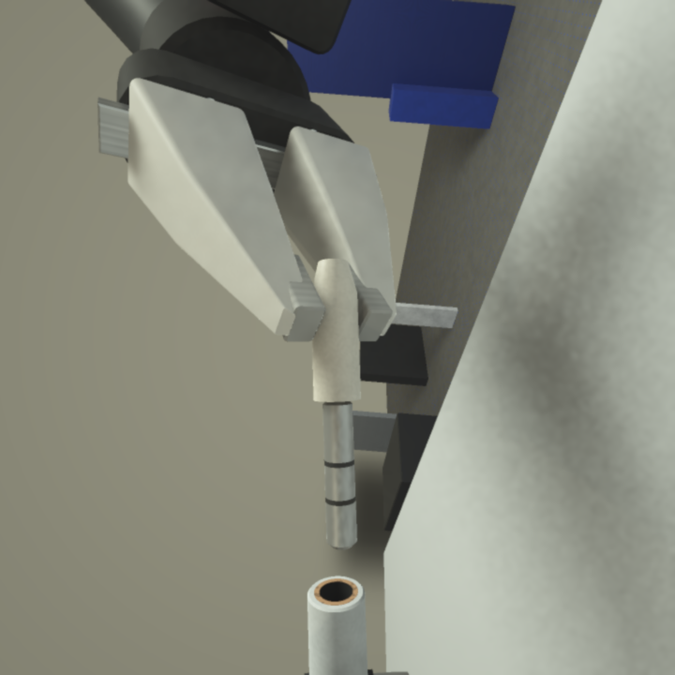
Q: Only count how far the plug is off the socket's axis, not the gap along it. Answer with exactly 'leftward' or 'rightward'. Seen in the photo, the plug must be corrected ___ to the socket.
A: leftward
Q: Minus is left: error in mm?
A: 1.5 mm
